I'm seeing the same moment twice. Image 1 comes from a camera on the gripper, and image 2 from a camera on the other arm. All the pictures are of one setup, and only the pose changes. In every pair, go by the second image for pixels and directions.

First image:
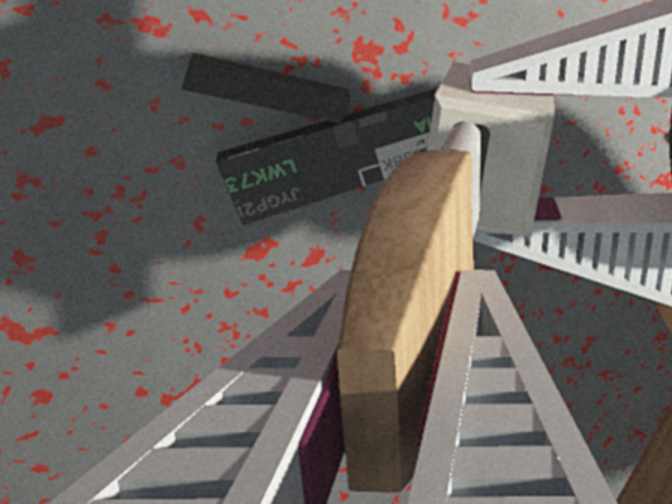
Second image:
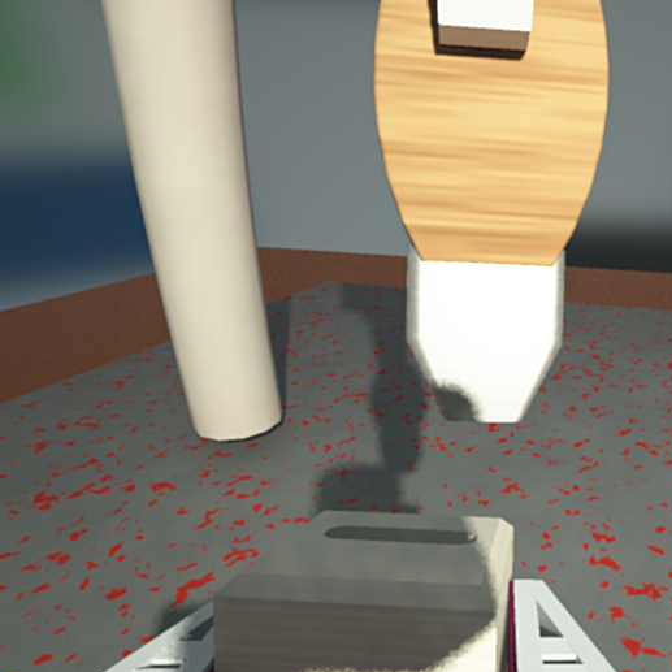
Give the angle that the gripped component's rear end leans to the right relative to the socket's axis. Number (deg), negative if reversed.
0.5
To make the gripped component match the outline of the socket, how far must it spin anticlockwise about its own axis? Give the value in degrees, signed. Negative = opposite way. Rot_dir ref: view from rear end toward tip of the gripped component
-9.5
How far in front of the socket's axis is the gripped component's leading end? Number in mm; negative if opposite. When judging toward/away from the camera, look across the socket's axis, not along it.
2.8
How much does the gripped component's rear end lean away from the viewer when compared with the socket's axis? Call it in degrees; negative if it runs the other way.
2.5
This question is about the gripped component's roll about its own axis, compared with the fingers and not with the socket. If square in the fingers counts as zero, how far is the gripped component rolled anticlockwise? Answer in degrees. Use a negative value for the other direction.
0.0
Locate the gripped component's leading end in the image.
(482, 420)
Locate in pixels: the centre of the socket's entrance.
(400, 534)

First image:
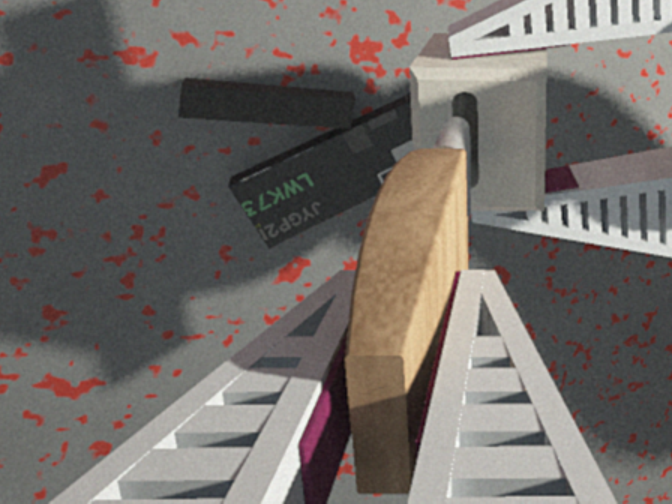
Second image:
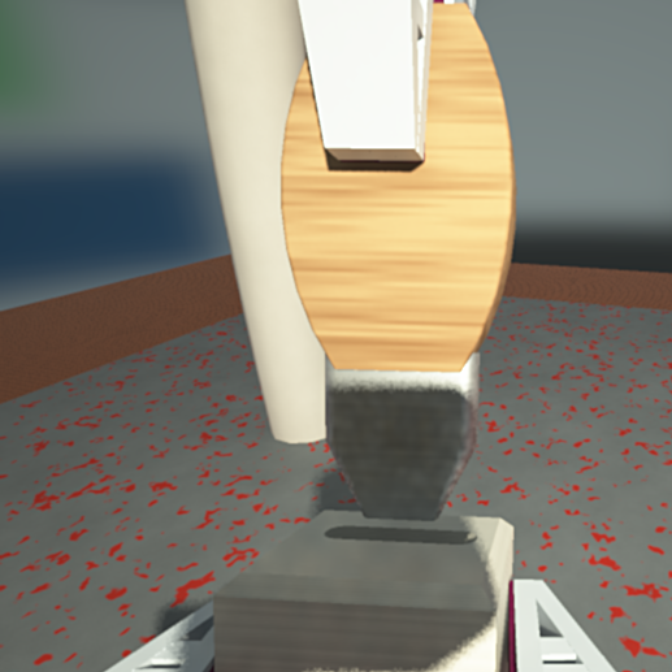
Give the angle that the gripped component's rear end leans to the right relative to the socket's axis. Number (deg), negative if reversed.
0.0
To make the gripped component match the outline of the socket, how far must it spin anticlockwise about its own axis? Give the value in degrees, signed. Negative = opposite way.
0.0
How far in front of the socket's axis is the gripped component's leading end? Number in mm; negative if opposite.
0.0
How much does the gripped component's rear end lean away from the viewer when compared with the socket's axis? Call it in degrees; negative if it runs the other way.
0.0
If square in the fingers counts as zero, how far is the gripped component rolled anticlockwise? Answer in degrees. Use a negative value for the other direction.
0.0
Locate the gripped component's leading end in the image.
(401, 517)
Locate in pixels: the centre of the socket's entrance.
(400, 534)

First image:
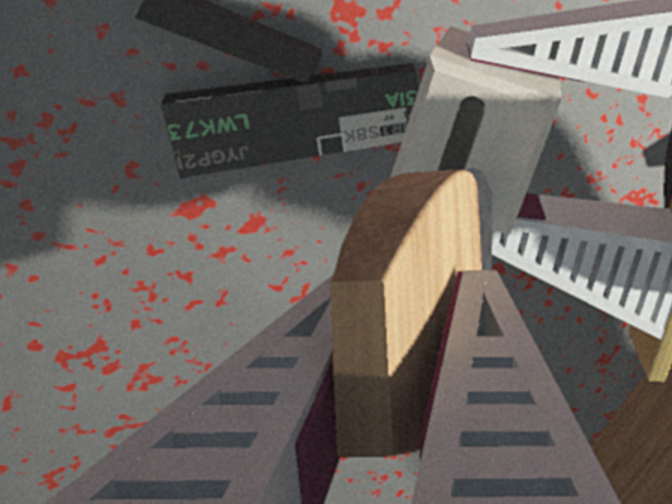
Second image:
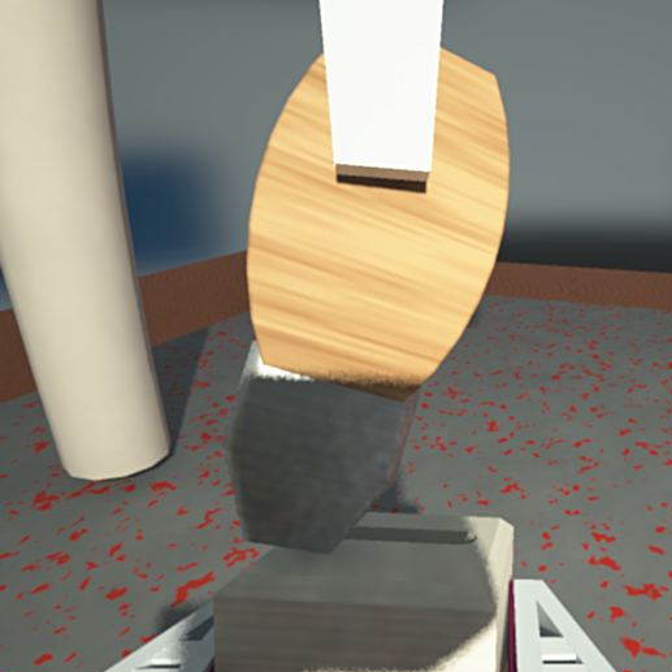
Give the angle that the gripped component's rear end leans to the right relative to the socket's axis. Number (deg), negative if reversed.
15.6
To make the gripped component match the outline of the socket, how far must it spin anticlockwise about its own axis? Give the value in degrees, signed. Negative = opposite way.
-23.5
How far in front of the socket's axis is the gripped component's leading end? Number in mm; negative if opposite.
5.6
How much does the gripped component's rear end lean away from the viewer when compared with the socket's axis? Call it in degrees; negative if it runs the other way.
5.5
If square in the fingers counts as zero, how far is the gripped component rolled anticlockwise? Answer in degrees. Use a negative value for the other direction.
4.1
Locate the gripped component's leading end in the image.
(288, 545)
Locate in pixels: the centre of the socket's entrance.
(400, 534)

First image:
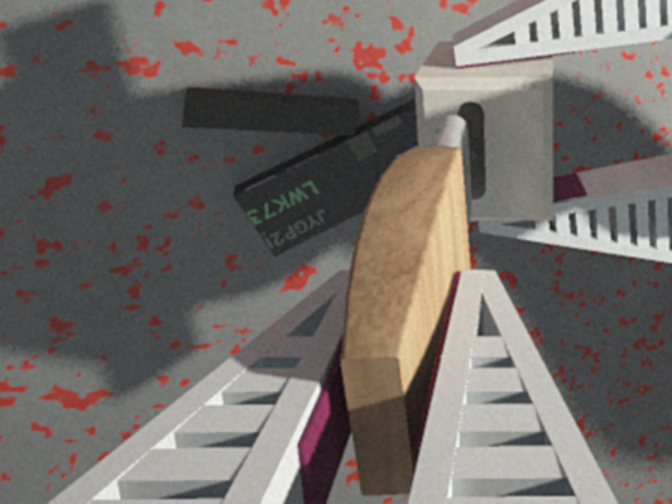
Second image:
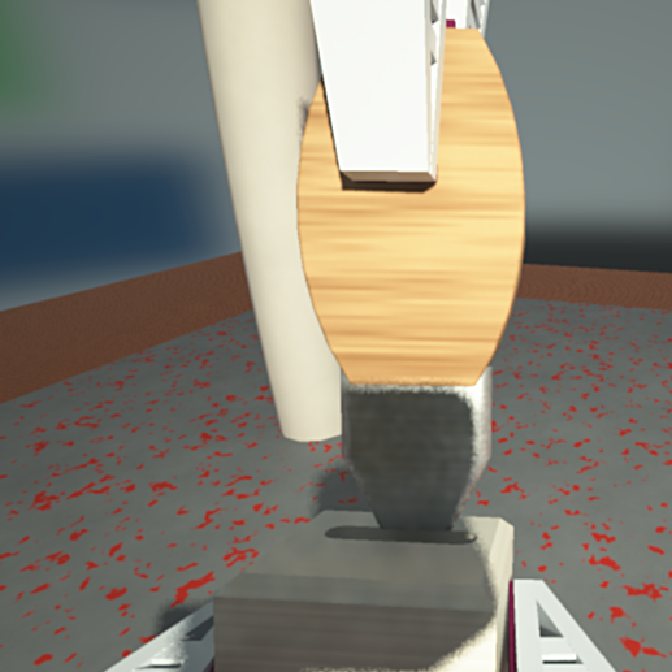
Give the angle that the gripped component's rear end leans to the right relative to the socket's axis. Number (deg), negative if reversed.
-0.6
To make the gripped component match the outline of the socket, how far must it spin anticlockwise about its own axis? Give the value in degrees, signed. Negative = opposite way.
-2.0
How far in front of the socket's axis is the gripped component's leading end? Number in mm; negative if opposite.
-1.4
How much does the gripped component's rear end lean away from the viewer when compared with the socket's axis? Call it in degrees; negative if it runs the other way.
-0.1
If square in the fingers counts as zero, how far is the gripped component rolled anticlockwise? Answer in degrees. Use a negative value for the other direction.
2.8
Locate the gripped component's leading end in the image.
(416, 527)
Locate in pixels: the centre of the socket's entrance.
(400, 534)
